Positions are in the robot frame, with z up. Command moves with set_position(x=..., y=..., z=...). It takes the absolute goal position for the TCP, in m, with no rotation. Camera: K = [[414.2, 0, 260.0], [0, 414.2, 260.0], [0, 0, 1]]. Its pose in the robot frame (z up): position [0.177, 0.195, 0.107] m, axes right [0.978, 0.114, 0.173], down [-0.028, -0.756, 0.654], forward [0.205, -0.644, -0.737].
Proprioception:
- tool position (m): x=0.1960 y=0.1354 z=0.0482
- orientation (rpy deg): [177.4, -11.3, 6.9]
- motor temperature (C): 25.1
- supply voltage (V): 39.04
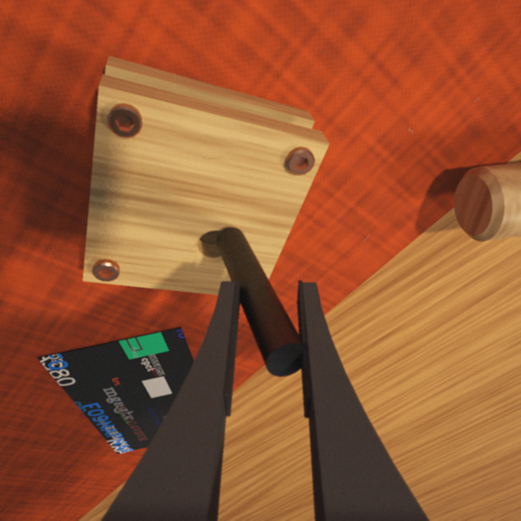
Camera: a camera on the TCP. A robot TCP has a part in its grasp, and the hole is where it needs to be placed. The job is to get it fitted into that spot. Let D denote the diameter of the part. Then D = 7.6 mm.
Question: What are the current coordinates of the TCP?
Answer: x=0.1960 y=0.1354 z=0.0482

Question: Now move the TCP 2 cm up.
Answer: set_position(x=0.1960, y=0.1354, z=0.0682)
